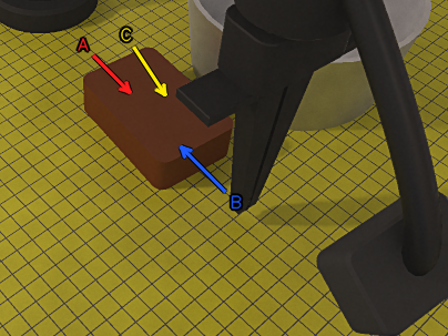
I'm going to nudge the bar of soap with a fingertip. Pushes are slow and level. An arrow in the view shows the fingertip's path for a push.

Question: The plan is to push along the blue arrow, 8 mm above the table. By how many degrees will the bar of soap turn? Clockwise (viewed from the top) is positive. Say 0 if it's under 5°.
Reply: 0
